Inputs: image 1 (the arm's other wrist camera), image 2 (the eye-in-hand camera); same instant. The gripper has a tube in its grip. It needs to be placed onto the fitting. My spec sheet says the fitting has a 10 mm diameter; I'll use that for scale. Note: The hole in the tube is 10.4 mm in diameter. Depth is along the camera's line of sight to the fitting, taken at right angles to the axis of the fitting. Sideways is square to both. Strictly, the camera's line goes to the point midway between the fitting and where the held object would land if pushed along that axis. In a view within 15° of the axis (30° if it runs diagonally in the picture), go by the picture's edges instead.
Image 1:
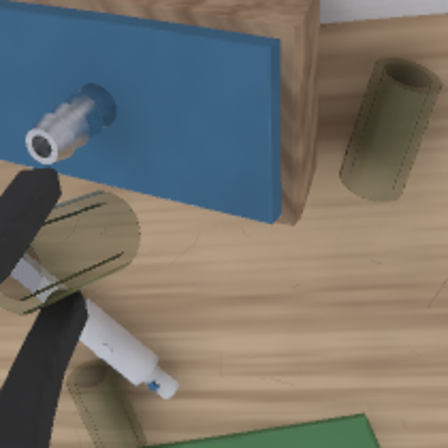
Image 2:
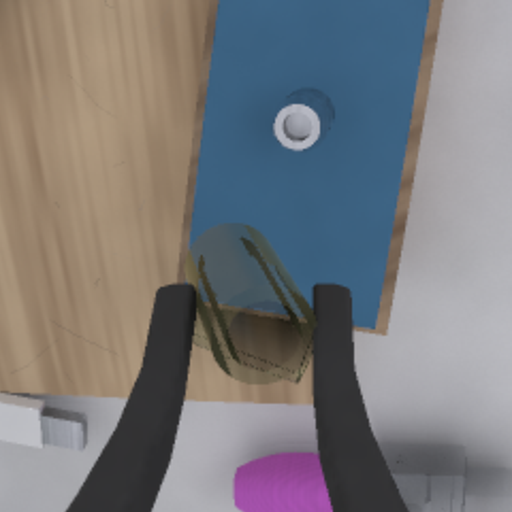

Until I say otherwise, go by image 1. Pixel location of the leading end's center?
[105, 231]
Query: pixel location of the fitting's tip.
[41, 146]
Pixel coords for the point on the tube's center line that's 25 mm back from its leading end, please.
[25, 264]
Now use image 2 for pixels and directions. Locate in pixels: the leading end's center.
[229, 265]
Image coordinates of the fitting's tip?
[297, 127]
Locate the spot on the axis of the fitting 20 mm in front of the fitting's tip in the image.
[283, 143]
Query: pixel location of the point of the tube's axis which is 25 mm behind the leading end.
[260, 327]
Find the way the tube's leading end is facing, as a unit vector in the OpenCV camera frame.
[-0.25, -0.37, 0.89]
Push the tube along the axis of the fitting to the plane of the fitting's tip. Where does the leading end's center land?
[241, 247]
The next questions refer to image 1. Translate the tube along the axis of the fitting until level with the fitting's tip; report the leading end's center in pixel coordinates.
[140, 198]
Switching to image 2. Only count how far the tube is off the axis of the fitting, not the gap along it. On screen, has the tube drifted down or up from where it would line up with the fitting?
Down
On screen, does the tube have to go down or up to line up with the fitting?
Up
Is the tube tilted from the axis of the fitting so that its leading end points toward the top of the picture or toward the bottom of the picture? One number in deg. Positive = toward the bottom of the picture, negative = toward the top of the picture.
-5
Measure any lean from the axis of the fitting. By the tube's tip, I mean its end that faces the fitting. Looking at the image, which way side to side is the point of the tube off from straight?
Left
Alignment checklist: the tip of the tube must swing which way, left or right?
right
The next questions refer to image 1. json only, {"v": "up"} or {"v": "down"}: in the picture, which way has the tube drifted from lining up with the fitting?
{"v": "down"}
